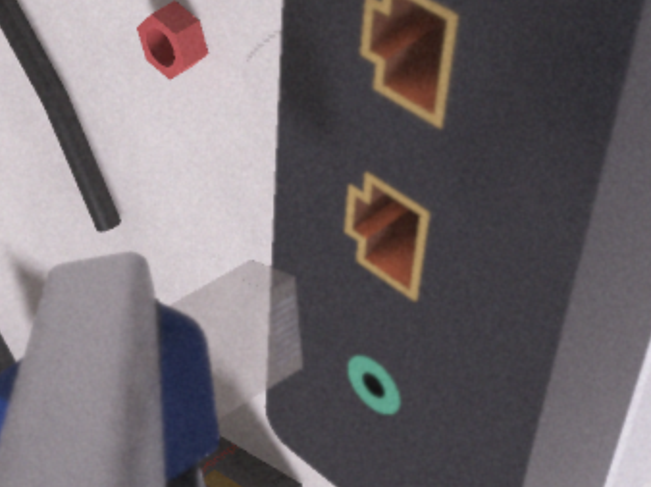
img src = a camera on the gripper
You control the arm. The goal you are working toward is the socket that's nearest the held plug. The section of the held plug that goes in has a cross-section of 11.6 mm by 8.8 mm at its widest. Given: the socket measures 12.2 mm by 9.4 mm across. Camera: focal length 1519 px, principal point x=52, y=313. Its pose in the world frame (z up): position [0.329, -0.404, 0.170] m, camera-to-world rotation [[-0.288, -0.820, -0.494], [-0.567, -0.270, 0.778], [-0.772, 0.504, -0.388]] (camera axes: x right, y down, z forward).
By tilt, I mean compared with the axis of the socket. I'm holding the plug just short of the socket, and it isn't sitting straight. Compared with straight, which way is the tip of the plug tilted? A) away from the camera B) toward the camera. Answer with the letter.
A
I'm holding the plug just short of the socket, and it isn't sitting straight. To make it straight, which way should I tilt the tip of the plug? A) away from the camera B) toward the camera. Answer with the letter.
B
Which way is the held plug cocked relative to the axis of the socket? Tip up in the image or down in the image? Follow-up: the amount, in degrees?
Down, 4°
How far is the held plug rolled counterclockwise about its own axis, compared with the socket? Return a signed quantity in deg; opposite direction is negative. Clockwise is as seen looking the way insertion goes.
16
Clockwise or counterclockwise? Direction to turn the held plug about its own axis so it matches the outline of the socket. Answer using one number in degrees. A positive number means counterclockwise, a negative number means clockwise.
-16
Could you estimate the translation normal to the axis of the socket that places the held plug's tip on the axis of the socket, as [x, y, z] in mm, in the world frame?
[0.1, -0.9, 0.0]
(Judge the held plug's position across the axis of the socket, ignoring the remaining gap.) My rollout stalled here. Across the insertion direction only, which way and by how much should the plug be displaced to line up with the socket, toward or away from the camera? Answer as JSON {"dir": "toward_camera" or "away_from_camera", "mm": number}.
{"dir": "toward_camera", "mm": 0.8}
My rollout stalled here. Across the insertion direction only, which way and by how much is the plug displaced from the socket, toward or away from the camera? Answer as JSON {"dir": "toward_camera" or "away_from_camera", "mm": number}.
{"dir": "away_from_camera", "mm": 0.8}
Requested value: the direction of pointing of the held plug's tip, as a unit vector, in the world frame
[-0.11, 0.04, -0.99]
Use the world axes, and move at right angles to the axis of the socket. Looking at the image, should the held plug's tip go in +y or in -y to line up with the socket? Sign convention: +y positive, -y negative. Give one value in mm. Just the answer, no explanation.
-0.9
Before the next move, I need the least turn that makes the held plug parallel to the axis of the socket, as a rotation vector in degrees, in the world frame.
[-2, -6, 0]
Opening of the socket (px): x=391, y=237
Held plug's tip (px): x=278, y=312
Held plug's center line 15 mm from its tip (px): x=178, y=371
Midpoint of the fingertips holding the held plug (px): x=130, y=384
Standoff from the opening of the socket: 17.3 mm
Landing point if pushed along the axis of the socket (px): x=385, y=236
